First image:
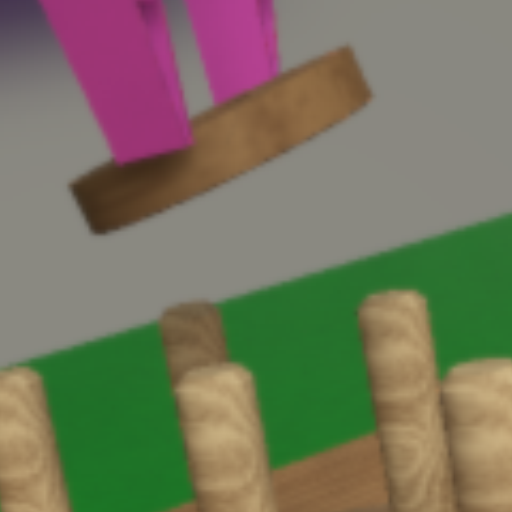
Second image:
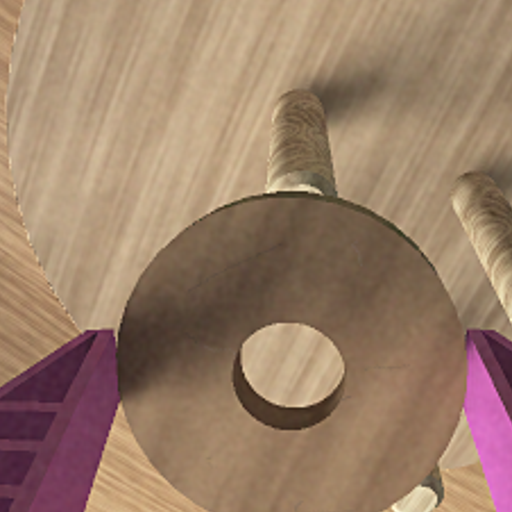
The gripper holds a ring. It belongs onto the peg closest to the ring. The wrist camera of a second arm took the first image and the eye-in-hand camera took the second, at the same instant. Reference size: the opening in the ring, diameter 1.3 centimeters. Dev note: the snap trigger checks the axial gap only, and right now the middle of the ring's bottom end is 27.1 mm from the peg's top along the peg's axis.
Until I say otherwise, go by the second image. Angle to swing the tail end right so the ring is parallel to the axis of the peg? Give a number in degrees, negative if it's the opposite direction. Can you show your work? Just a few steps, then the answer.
Leading end at (293, 358)
10 mm back along its center line: (287, 385)
If it were straight, that would be at (293, 405)
The difference has a component of 6.1 px left
At about 9.01 px/mm, that's 6.1 / 9.01 = 0.7 mm
Its tail end leans asin(0.7 / 10) = 4° that way, so its leading end points right
So: 4
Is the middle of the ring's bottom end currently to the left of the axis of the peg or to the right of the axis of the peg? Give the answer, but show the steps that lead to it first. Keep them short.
Leading end at (293, 358), peg at (302, 209)
Gap along the axis ≈ 27.1 mm
Pushed straight on, it lands at (292, 263)
Its miss has a component of 10.5 px left
Scale that way ≈ 6.65 px/mm
Offset = 10.5 / 6.65 = 1.6 mm
So: Left
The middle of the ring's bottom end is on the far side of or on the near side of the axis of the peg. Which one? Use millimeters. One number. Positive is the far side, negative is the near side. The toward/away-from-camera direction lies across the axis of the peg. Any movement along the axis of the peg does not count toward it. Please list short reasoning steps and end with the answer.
The second image: leading end at (293, 358), peg at (302, 209)
The first image: leading end at (231, 166), peg at (211, 370)
Let g be the gap along the axis, d the offset away from the second image's camera, and s the offset to the right in the second image
s ≈ -1.6 mm
In the second image it looks 18.0 mm out along the axis: 0.36 g + 0.93 d + 0.02 s = 18.0
In the first image it looks 25.8 mm out along the axis: 0.98 g - 0.06 d + 0.19 s = 25.8
Solving: g = 27.2 mm, d = 8.9 mm
So: 8.9
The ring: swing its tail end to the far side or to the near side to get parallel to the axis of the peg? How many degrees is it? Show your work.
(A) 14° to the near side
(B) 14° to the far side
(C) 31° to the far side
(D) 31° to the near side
Leading end at (293, 358)
10 mm back along its center line: (287, 385)
If it were straight, that would be at (293, 405)
The difference has a component of 18.4 px to the near side
At about 7.42 px/mm, that's 18.4 / 7.42 = 2.5 mm
Its tail end leans asin(2.5 / 10) = 14° that way, so its leading end points to the far side
So: B
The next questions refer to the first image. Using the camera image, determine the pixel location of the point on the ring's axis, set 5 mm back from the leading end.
(215, 131)
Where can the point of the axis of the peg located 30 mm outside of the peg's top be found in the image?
(168, 154)
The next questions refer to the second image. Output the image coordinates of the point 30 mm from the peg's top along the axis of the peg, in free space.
(305, 305)
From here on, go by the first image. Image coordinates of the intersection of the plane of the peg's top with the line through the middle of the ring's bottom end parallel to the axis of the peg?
(269, 365)
